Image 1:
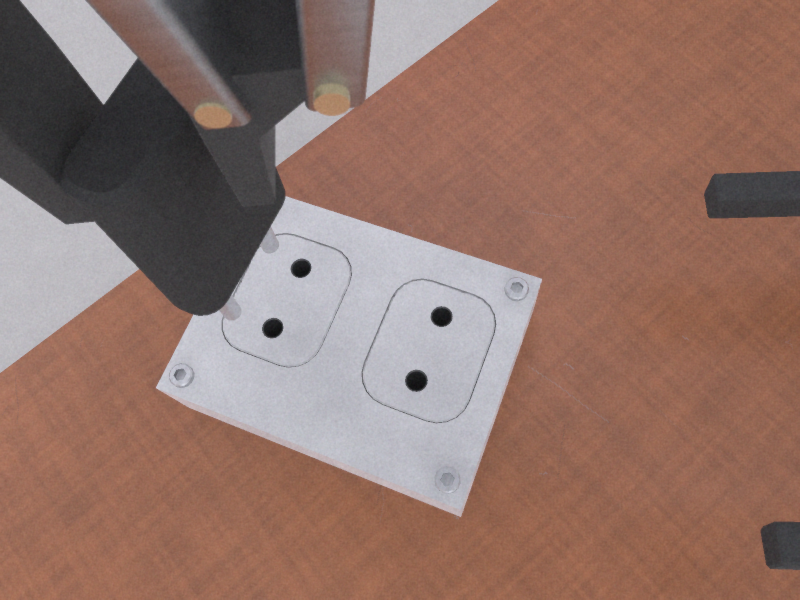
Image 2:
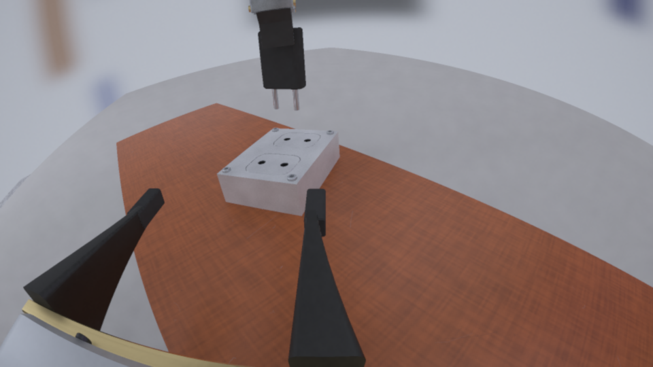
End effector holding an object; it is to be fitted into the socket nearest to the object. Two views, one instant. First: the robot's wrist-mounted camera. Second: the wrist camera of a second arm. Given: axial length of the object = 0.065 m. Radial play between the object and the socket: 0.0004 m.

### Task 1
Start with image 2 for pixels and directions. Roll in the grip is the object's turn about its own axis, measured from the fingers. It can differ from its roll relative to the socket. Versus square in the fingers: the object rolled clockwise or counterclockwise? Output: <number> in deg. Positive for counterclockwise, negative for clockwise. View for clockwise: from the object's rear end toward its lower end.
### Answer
-28

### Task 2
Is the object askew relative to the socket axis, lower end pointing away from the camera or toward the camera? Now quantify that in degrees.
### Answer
Away, 1 degree

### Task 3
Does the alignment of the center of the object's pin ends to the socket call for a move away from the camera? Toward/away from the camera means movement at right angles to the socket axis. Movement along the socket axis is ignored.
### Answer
No

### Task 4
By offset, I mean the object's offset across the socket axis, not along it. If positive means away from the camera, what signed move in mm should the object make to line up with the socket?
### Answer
-2.5 mm

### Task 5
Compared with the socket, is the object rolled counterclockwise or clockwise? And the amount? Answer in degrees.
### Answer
Clockwise, 2 degrees

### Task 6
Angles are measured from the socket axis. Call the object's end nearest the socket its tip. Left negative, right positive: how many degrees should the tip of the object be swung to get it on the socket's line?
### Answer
2°

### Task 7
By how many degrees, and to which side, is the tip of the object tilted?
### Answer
2° to the left
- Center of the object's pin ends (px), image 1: (252, 279)
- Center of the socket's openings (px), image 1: (287, 297)
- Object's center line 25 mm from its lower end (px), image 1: (220, 229)
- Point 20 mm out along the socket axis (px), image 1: (268, 269)
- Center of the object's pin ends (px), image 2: (286, 109)
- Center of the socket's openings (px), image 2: (297, 139)
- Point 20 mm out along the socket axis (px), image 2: (294, 117)
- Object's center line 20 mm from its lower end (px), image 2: (284, 85)
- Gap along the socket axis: 26.9 mm
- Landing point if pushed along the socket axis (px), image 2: (290, 139)
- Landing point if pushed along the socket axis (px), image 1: (279, 316)
